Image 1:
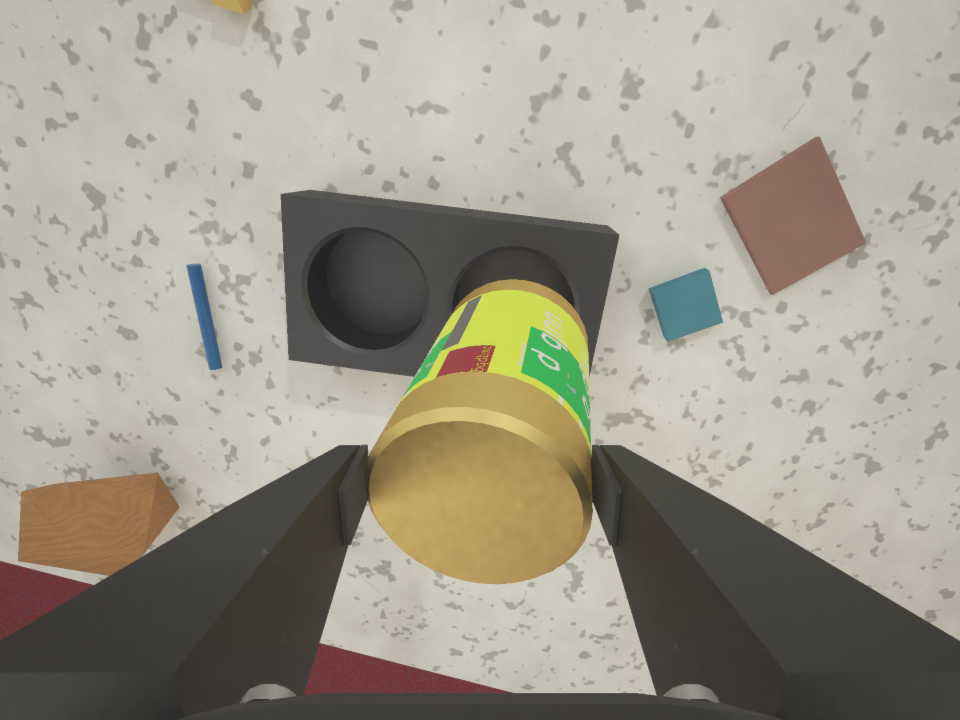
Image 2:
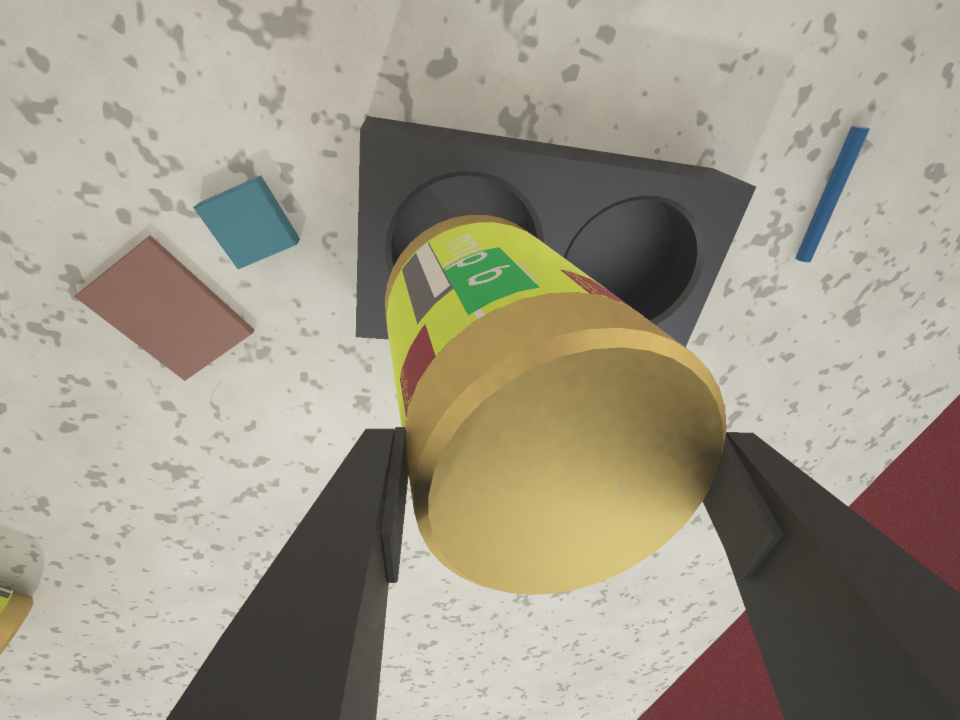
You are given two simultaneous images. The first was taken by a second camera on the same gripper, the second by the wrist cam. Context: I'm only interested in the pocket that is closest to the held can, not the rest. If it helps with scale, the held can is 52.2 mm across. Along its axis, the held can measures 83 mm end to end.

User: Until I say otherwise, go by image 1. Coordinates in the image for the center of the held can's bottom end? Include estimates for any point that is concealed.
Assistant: (515, 345)
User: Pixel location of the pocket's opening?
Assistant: (512, 313)
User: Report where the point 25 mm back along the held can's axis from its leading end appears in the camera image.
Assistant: (506, 379)
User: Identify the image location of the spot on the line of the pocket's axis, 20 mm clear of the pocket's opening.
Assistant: (511, 327)
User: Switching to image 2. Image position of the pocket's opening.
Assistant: (466, 254)
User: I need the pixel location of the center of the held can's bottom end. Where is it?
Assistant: (472, 301)
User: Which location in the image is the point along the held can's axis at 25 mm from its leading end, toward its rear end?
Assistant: (492, 335)
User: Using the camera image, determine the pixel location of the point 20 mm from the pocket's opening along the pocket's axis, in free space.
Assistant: (471, 276)
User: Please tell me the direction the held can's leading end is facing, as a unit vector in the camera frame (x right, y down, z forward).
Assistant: [-0.22, -0.45, 0.87]
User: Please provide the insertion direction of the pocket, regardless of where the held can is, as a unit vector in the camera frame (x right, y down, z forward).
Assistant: [-0.12, -0.55, 0.83]
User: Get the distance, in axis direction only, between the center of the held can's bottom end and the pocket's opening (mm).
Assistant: 39.9
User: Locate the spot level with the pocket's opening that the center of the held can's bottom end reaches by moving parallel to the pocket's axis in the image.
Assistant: (460, 253)
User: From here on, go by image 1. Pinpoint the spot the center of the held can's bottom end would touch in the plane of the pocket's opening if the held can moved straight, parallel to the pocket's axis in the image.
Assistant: (517, 313)
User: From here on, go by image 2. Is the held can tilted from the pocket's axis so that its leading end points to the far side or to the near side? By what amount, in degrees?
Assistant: 4° to the far side
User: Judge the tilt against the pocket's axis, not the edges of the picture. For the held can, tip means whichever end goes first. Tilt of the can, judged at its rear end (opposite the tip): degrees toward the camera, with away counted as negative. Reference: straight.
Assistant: 4°
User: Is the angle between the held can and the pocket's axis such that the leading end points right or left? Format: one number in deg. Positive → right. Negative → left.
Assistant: -7
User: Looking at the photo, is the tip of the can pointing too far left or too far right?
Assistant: It's pointing too far left.
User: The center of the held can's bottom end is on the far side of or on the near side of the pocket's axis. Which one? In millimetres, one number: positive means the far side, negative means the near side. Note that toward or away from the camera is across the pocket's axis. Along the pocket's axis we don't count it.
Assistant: -0.8
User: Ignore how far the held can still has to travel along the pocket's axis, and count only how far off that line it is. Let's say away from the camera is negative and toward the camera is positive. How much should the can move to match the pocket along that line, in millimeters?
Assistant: -0.8 mm
